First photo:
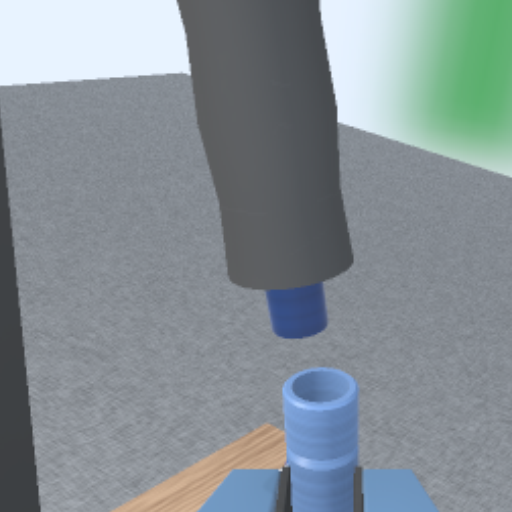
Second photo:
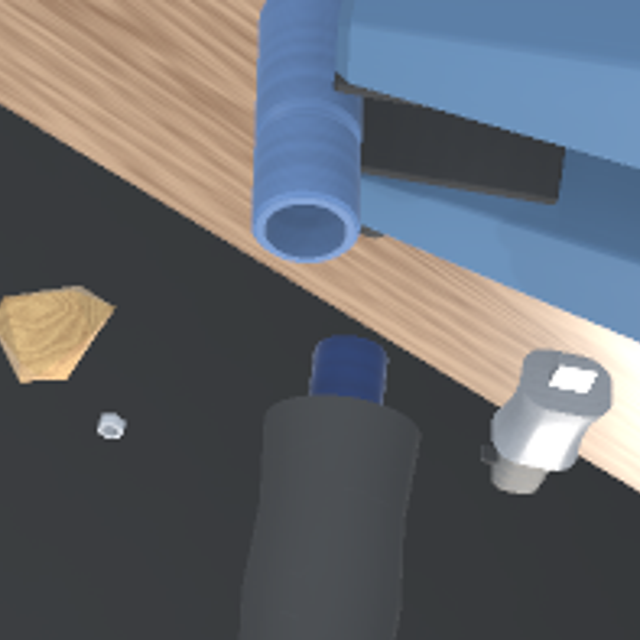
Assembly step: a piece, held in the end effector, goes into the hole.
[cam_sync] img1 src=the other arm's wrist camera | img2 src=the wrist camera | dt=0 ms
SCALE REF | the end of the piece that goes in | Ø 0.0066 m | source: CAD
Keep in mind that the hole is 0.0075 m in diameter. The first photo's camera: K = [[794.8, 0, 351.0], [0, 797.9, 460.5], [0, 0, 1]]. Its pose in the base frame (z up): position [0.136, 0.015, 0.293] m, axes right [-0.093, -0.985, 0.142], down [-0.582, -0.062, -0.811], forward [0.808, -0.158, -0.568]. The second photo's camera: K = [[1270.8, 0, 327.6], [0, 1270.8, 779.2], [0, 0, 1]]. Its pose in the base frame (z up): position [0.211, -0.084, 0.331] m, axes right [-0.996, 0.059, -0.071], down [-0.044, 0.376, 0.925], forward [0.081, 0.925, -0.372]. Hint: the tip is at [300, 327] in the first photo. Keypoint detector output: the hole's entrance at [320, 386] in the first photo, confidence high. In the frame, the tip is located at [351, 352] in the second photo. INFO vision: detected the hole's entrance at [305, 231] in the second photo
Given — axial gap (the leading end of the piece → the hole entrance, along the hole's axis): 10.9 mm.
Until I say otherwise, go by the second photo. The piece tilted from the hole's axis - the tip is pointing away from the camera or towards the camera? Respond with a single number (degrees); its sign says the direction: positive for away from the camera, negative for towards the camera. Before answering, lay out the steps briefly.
If it were straight, the piece would be seen about 58° from end-on
It's seen about 64° from end-on
Its back end leans 64 - 58 = 6° away from the camera, so its tip points towards the camera
So: -6

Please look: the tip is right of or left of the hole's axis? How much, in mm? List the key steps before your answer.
Tip at [351, 352], hole at [305, 231]
Gap along the axis ≈ 10.9 mm
Pushed straight in, it lands at [353, 247]
Its miss has a component of 48.0 px right
Scale that way ≈ 10.97 px/mm
Offset = 48.0 / 10.97 = 4.4 mm
So: Right, 4.4 mm

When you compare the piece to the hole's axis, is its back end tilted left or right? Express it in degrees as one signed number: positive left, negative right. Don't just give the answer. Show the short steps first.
Tip at [351, 352]
20 mm back along its center line: [325, 567]
If it were straight, that would be at [348, 559]
The difference has a component of 22.4 px left
At about 11.48 px/mm, that's 22.4 / 11.48 = 2.0 mm
Its back end leans asin(2.0 / 20) = 6° that way, so its tip points right
So: 6

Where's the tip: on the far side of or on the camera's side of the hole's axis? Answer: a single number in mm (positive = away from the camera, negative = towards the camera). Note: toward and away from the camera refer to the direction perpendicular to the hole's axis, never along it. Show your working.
The second photo: tip at [351, 352], hole at [305, 231]
The first photo: tip at [300, 327], hole at [320, 386]
Let g be the gap along the axis, d the offset away from the second photo's camera, and s the offset to the right in the second photo
s ≈ 4.4 mm
In the second photo it looks 9.8 mm out along the axis: 0.8 g + 0.6 d - 0.01 s = 9.8
In the first photo it looks -2.1 mm across the axis (right is positive): -1.0 d - 0.03 s = -2.1
Solving: g = 10.8 mm, d = 2.0 mm
So: 2.0
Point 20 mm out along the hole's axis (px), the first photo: [316, 236]
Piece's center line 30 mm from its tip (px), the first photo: [254, 34]
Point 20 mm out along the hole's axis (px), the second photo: [300, 432]
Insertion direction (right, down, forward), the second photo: [0.02, -0.97, 0.24]
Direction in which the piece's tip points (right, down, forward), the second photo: [0.12, -0.98, 0.13]
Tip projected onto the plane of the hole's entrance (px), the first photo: [304, 405]

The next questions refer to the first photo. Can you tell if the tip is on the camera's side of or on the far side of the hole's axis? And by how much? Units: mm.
Camera's side, 4.3 mm

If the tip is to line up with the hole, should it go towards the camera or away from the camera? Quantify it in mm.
Away, 4.3 mm
